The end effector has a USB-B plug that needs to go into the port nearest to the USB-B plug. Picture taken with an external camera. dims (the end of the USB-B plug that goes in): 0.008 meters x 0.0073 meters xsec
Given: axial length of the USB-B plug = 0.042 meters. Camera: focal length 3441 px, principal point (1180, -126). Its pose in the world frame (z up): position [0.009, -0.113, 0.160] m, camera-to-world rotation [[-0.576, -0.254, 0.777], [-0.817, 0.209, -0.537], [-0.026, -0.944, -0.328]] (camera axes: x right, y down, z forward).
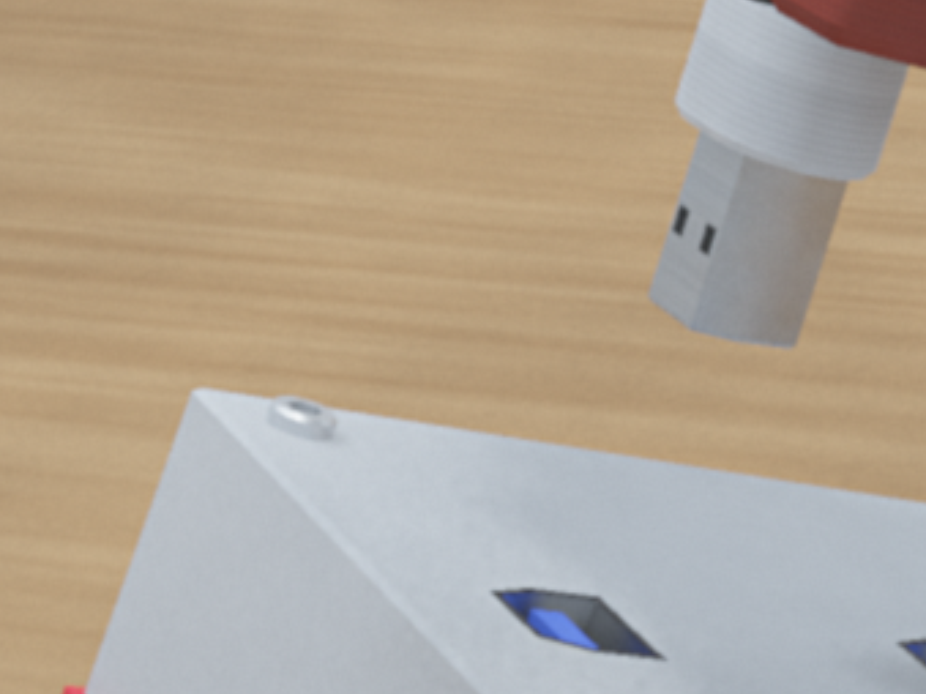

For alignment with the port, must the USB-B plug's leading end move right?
No
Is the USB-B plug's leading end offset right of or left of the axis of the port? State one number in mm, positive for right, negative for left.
2.0
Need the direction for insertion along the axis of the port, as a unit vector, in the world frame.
[0.00, 0.45, -0.89]
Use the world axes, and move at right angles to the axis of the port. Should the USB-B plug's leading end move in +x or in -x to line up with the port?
-x
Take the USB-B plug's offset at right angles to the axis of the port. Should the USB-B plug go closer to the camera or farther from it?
Closer
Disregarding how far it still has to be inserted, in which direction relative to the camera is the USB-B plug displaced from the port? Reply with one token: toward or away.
away
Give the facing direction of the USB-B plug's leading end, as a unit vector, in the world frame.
[0.00, 0.41, -0.91]
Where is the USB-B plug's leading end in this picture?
(715, 321)
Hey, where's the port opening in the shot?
(573, 621)
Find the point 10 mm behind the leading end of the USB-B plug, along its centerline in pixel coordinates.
(763, 173)
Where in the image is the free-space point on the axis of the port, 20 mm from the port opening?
(682, 320)
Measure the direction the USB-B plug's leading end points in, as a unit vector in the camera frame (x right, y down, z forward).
[-0.31, 0.95, 0.08]
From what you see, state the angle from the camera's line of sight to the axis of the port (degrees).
72
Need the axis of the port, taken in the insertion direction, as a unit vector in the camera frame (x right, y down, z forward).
[-0.35, 0.94, 0.05]
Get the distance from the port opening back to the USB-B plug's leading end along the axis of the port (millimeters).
19.3
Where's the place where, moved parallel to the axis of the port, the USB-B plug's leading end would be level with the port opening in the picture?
(613, 603)
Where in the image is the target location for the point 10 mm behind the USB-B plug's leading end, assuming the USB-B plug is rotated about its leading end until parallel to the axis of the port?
(769, 174)
